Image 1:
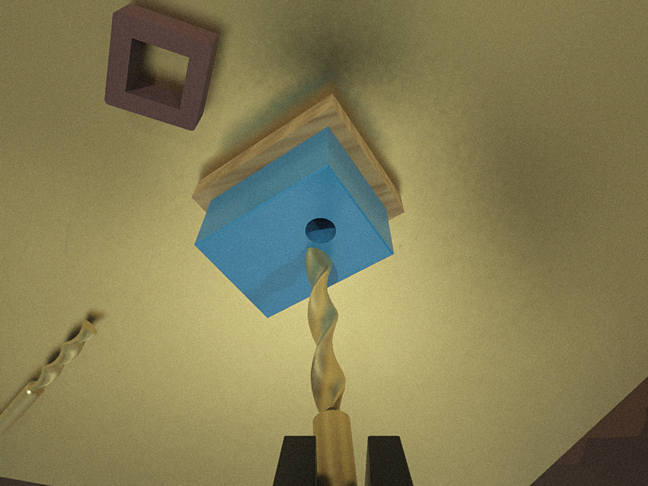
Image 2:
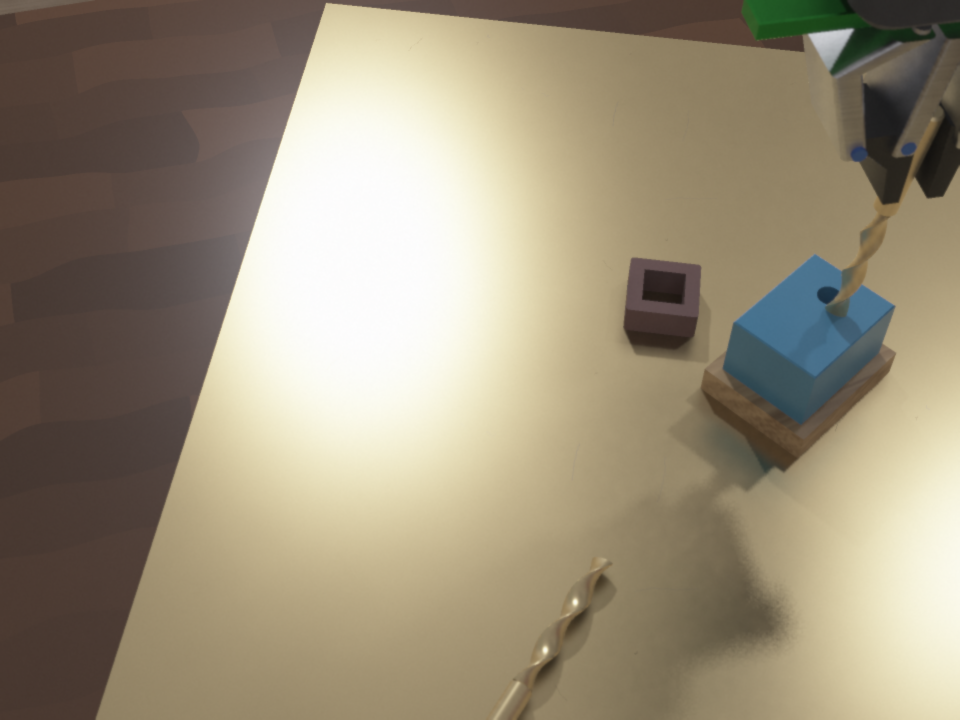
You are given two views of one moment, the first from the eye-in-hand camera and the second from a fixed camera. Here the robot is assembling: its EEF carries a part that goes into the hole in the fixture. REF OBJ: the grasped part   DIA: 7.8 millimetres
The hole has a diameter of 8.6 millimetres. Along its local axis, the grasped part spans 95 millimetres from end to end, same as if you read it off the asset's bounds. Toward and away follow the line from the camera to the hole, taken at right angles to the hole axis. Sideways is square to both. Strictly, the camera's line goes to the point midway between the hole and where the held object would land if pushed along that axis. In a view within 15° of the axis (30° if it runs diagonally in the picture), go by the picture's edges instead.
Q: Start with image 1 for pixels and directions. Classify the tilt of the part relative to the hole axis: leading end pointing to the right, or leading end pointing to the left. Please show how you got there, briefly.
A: Leading end at (318, 254)
50 mm back along its center line: (330, 408)
If it were straight, that would be at (313, 398)
The difference has a component of 17.1 px to the right
At about 4.81 px/mm, that's 17.1 / 4.81 = 3.6 mm
Its rear end leans asin(3.6 / 50) = 4° that way, so its leading end points to the left
Final answer: Left
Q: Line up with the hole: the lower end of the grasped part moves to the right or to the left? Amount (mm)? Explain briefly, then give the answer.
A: Leading end at (318, 254), hole at (320, 230)
Gap along the axis ≈ 0.5 mm
Pushed straight in, it lands at (318, 253)
Its miss has a component of 1.7 px to the left
Scale that way ≈ 3.54 px/mm
Offset = 1.7 / 3.54 = 0.5 mm
Final answer: 0.5 mm right
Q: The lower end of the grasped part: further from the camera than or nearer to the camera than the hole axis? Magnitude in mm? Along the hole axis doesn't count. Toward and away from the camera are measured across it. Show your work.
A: Image 1: leading end at (318, 254), hole at (320, 230)
Image 2: leading end at (835, 311), hole at (829, 295)
Let g be the gap along the axis, d the offset away from image 1's camera, and s the offset to the right in image 1
s ≈ -0.5 mm
In image 1 it looks 6.7 mm out along the axis: 0.56 g + 0.83 d = 6.7
In image 2 it looks -4.6 mm out along the axis: 0.69 g - 0.62 d + 0.36 s = -4.6
Solving: g = 0.5 mm, d = 7.7 mm
Final answer: 7.7 mm further
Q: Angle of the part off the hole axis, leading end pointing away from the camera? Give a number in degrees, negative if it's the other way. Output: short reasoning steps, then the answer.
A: Leading end at (318, 254)
50 mm back along its center line: (330, 408)
If it were straight, that would be at (313, 398)
The difference has a component of 10.4 px further from the camera
At about 3.05 px/mm, that's 10.4 / 3.05 = 3.4 mm
Its rear end leans asin(3.4 / 50) = 4° that way, so its leading end points nearer to the camera
Final answer: -4
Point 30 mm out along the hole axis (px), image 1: (318, 303)
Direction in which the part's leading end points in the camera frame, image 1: [-0.06, -0.64, 0.77]
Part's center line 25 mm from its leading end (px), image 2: (858, 264)
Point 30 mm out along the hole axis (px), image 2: (848, 234)
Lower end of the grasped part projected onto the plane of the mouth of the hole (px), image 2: (835, 312)
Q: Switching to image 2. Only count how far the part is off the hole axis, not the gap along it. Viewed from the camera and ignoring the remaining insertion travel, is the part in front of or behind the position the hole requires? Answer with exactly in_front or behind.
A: in_front
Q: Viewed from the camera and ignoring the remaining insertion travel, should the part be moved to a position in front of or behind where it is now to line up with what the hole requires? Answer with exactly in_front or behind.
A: behind
